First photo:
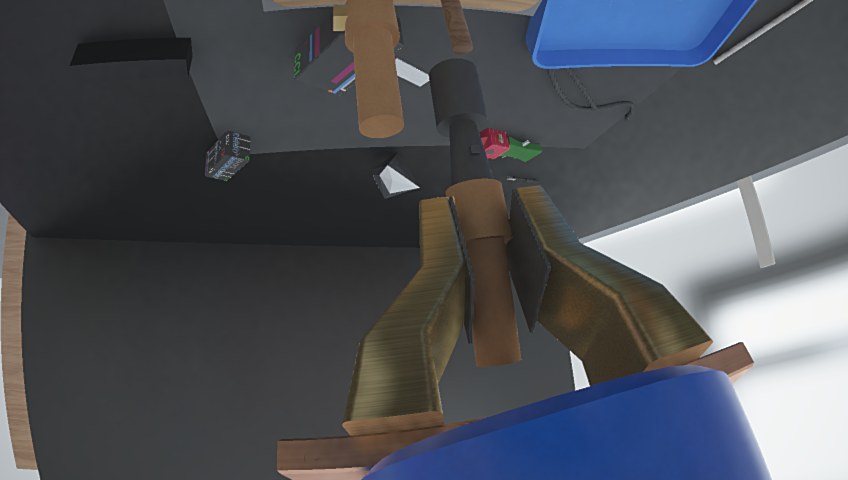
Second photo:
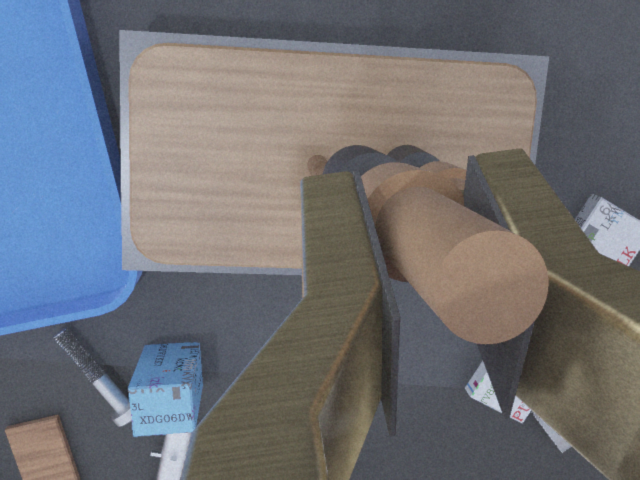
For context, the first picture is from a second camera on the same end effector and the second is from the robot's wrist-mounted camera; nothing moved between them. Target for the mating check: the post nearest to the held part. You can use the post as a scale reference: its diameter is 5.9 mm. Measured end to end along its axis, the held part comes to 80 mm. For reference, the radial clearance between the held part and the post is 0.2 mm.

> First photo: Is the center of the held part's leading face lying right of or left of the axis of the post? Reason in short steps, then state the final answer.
Leading end at [452, 72], post at [463, 48]
Gap along the axis ≈ 4.9 mm
Pushed straight on, it lands at [449, 59]
Its miss has a component of 15.5 px left
Scale that way ≈ 3.41 px/mm
Offset = 15.5 / 3.41 = 4.5 mm
So: left
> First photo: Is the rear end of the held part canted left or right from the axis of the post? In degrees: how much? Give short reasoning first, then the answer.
Leading end at [452, 72]
50 mm back along its center line: [481, 240]
If it were straight, that would be at [487, 237]
The difference has a component of 5.8 px left
At about 4.05 px/mm, that's 5.8 / 4.05 = 1.4 mm
Its rear end leans asin(1.4 / 50) = 2° that way, so its leading end points right
So: left, 2°
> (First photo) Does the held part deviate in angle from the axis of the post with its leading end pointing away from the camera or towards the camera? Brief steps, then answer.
If it were straight, the held part would be seen about 53° from end-on
It's seen about 55° from end-on
Its rear end leans 55 - 53 = 2° away from the camera, so its leading end points towards the camera
So: towards
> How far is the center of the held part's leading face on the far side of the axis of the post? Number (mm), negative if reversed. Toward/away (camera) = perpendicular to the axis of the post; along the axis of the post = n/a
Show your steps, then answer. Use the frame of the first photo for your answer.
The first photo: leading end at [452, 72], post at [463, 48]
The second photo: leading end at [356, 179], post at [339, 200]
Let g be the gap along the axis, d the offset away from the first photo's camera, and s the offset to the right in the first photo
s ≈ -4.5 mm
In the first photo it looks 6.3 mm out along the axis: 0.77 g + 0.64 d + 0.02 s = 6.3
In the second photo it looks -1.9 mm out along the axis: 0.22 g - 0.96 d - 0.19 s = -1.9
Solving: g = 5.0 mm, d = 4.0 mm
So: 4.0
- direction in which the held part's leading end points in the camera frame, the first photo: [-0.12, -0.97, 0.21]
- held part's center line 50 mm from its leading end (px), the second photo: [414, 226]
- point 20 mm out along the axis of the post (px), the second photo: [351, 221]
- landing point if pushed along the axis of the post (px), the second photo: [353, 176]
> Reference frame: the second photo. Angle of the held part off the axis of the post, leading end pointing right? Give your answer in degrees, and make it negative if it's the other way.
-1
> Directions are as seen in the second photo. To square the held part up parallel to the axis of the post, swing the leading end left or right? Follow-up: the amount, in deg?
right, 1°
